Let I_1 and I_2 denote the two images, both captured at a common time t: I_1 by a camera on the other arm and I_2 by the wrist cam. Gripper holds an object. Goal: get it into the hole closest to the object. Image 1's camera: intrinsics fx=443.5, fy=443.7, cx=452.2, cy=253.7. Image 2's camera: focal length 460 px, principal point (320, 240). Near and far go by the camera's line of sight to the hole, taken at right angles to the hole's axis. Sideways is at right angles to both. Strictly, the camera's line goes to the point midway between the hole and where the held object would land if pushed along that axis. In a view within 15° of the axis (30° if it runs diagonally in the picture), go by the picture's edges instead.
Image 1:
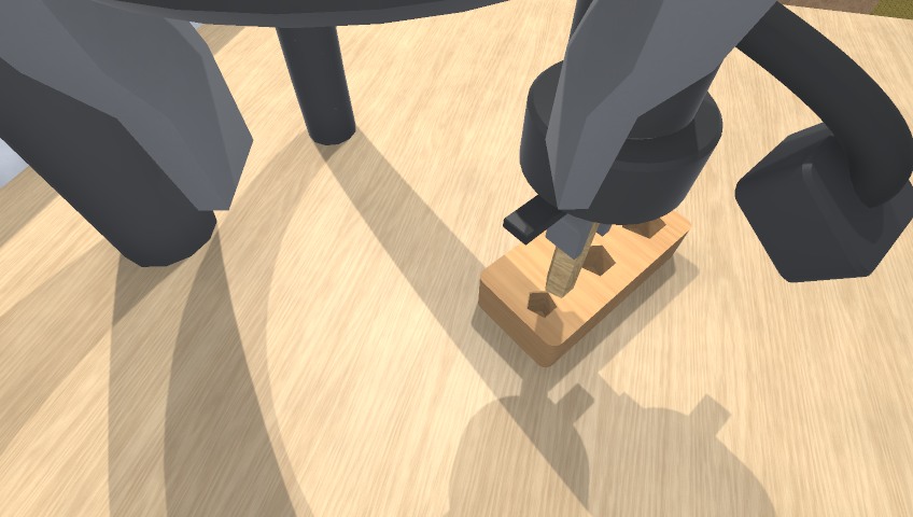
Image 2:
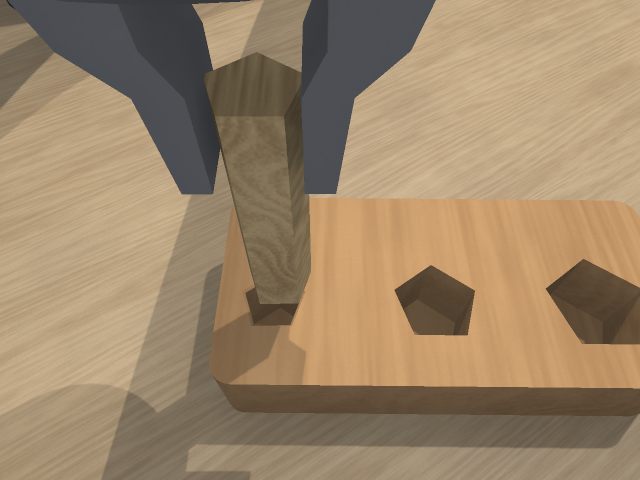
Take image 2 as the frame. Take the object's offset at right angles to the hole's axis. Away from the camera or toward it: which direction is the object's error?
Toward the camera.

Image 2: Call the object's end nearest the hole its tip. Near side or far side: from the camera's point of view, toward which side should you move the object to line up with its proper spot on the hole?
Far side

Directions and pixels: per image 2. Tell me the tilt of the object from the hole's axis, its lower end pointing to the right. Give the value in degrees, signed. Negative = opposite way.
0

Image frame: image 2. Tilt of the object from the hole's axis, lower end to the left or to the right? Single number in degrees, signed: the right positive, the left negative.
0
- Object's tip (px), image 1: (558, 285)
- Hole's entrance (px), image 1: (541, 303)
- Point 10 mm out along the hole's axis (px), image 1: (543, 295)
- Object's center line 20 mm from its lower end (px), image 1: (564, 267)
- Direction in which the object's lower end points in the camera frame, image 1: [0.01, 0.59, 0.81]
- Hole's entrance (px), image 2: (273, 300)
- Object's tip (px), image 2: (280, 280)
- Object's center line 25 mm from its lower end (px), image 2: (273, 231)
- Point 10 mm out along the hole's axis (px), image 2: (270, 286)
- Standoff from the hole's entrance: 24.0 mm
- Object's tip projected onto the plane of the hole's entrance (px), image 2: (285, 314)
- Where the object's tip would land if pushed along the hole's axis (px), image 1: (551, 304)
